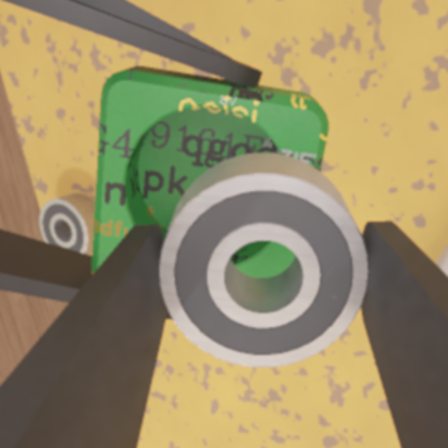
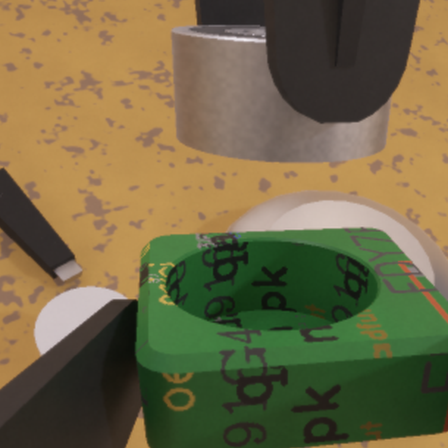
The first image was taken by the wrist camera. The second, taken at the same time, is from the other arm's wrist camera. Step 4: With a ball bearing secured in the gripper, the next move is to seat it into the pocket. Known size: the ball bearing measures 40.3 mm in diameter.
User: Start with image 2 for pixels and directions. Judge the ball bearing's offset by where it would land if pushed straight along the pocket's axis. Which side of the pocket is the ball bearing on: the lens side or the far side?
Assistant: the far side
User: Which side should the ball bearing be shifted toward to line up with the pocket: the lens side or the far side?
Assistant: the lens side
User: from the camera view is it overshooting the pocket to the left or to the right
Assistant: to the right
